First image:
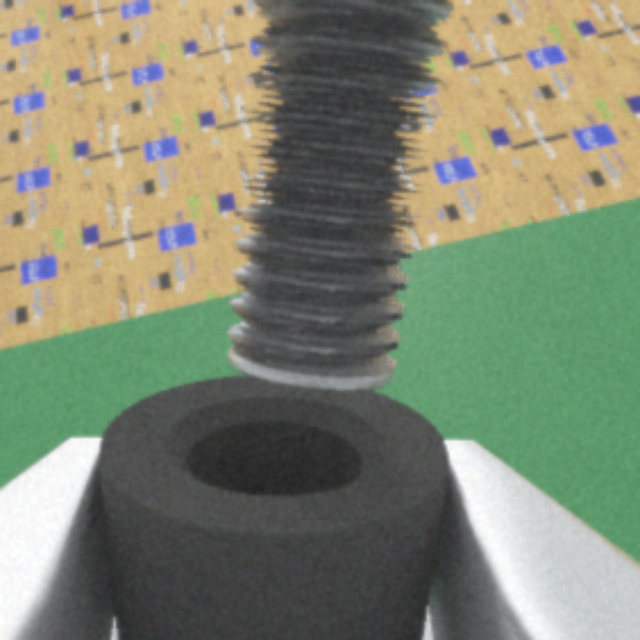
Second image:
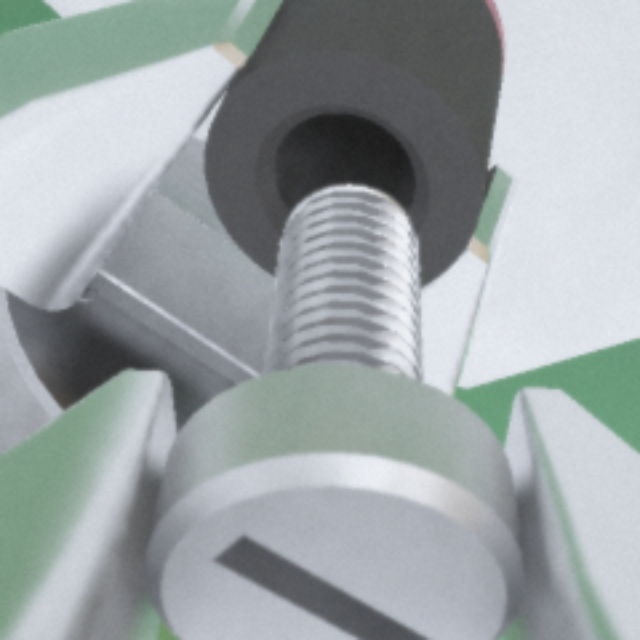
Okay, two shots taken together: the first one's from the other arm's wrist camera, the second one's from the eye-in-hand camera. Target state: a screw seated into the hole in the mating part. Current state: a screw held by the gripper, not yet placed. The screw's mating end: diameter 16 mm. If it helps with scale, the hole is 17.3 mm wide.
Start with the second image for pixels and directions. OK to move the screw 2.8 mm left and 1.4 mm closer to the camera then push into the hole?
No. Tilt the screw's tail end 7° left and 6° farther from the camera, pivoting on its tip. Then make that move, and guide it straight in.

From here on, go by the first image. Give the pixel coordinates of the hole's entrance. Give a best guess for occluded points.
(275, 441)

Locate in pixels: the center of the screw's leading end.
(310, 370)

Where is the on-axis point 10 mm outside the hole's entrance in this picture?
(277, 341)

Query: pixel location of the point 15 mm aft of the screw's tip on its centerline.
(330, 196)

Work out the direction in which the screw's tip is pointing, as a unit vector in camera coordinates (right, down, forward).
[-0.11, 0.91, 0.41]

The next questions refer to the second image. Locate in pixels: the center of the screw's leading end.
(349, 242)

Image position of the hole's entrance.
(341, 189)

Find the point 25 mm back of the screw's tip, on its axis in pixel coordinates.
(343, 381)

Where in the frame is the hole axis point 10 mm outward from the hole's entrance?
(325, 239)

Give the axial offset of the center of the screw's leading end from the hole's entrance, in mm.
7.5

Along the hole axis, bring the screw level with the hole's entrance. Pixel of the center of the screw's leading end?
(360, 205)

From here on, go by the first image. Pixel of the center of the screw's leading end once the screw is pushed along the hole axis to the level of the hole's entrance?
(306, 443)
